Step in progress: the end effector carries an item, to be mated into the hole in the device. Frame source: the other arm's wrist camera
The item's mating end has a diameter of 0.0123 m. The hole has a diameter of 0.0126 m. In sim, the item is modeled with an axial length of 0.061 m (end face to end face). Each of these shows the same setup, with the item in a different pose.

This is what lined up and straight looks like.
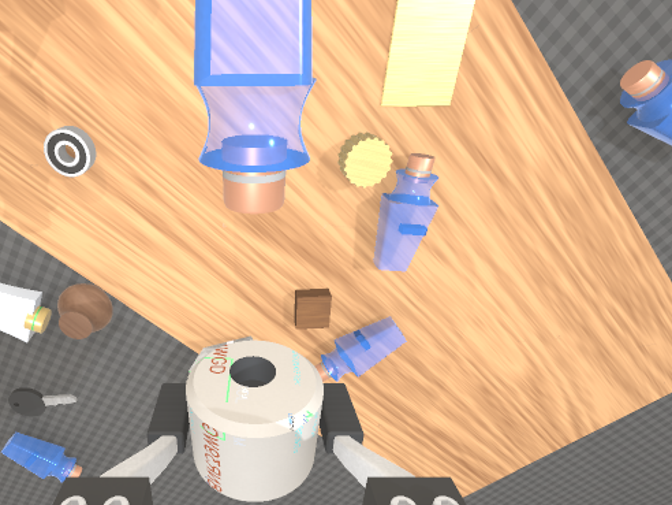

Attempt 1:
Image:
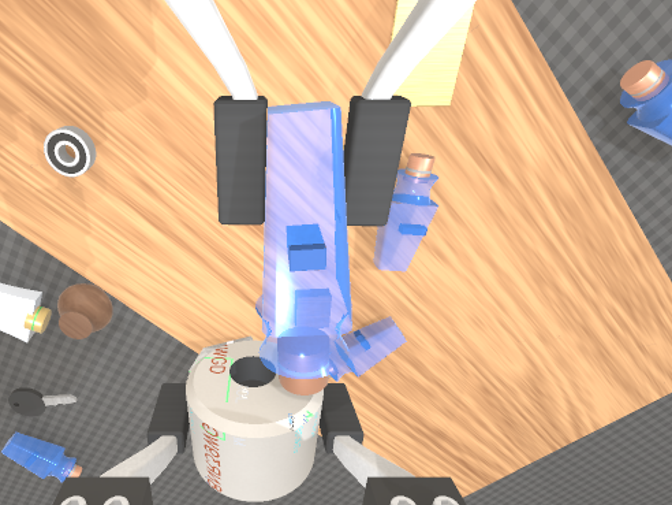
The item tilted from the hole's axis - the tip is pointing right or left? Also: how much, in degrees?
Right, 5°
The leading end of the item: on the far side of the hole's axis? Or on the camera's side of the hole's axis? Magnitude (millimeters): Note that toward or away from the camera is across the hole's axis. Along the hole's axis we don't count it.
Camera's side, 5 mm
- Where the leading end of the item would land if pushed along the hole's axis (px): [302, 387]

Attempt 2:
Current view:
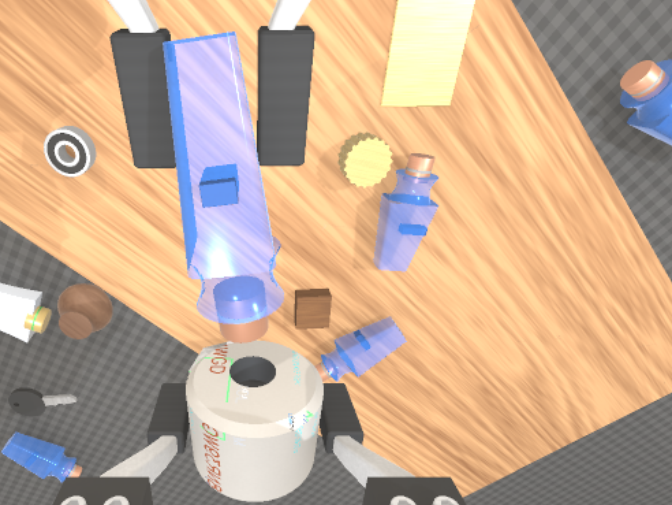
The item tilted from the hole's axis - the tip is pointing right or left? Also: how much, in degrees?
Right, 7°
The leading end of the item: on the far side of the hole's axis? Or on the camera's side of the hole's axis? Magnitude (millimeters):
Far side, 2 mm
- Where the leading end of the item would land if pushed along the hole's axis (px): [244, 367]

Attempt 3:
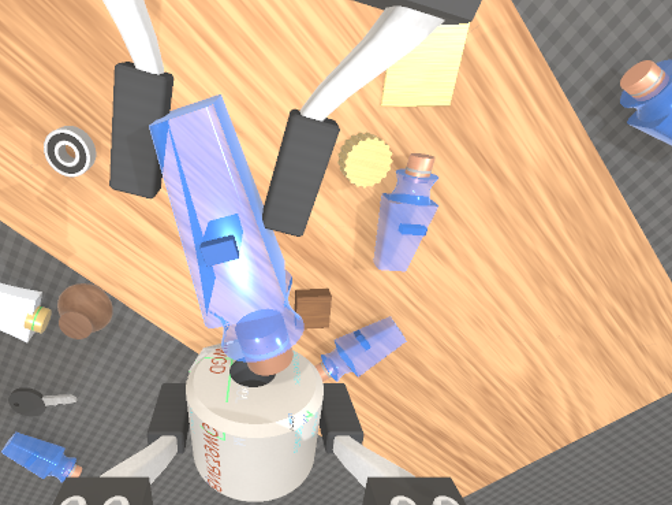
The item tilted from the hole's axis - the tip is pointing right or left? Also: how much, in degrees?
Right, 16°
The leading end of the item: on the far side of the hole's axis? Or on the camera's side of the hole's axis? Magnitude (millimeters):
0 mm
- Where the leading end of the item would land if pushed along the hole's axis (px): [270, 371]

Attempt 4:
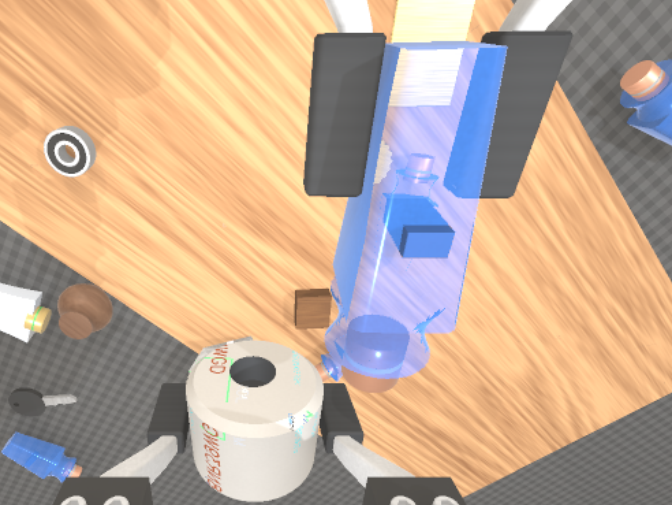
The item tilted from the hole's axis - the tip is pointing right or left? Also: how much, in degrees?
Right, 1°
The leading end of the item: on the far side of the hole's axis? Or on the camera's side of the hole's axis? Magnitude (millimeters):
Camera's side, 9 mm
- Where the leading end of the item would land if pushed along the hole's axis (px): [361, 408]

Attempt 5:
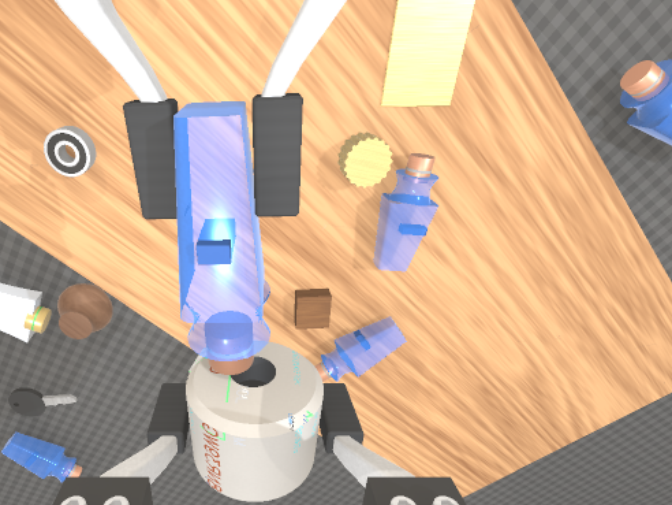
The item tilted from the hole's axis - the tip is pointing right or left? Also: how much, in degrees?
Right, 2°
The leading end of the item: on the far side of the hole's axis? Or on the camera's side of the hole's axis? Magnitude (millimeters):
Far side, 3 mm
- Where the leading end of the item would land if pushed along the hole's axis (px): [231, 365]

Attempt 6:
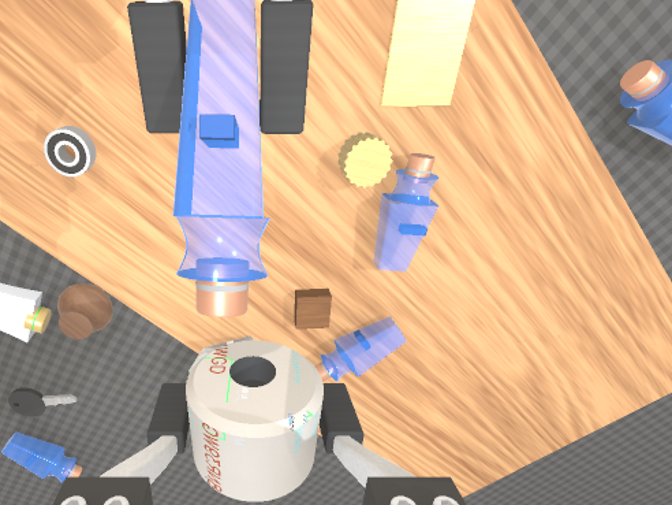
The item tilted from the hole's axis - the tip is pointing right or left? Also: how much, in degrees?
Left, 2°
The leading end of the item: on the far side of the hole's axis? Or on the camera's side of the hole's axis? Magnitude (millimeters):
0 mm
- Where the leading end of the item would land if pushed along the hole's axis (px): [224, 372]

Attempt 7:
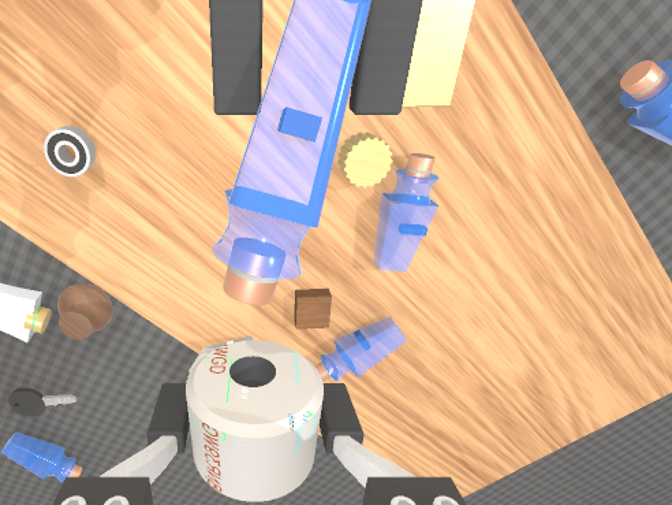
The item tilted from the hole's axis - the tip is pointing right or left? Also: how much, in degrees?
Left, 15°
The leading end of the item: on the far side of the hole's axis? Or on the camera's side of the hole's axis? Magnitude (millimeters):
Far side, 2 mm
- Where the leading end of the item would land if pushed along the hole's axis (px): [247, 365]
